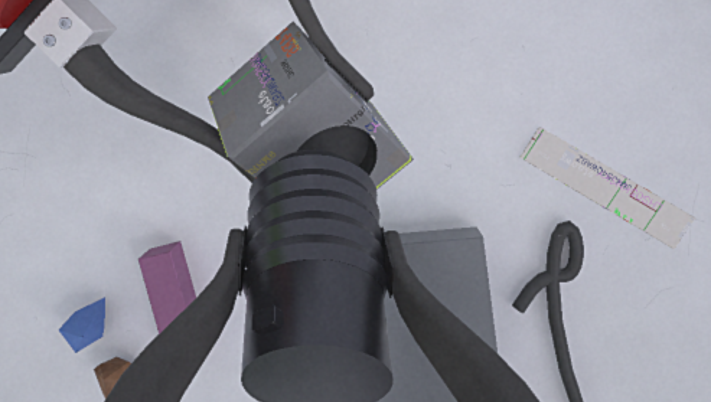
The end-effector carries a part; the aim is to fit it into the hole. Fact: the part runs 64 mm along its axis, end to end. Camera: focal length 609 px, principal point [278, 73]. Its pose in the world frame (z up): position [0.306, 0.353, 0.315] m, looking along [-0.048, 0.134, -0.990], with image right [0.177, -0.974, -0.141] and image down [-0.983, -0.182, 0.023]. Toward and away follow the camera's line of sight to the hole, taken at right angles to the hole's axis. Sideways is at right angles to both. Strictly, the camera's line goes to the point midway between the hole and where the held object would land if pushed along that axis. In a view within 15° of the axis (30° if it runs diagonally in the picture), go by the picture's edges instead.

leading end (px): [312, 180]
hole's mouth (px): [333, 164]
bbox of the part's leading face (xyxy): [267, 149, 357, 208]
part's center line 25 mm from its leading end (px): [313, 246]
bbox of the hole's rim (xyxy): [289, 125, 377, 200]
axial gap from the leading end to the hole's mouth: 5 mm
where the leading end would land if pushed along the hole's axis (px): [307, 170]
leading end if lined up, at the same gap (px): [339, 174]
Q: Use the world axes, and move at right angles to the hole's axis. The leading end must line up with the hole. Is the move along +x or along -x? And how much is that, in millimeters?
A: 3 mm +x
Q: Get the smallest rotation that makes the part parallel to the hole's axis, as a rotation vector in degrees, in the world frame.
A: [12, 9, 12]
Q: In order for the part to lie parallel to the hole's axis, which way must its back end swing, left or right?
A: right
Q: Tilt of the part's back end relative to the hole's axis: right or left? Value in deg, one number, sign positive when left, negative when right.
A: +19
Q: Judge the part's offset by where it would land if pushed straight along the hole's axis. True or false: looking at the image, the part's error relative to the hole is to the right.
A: False
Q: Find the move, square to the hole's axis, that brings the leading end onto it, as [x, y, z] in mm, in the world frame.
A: [3.1, -8.2, -3.3]
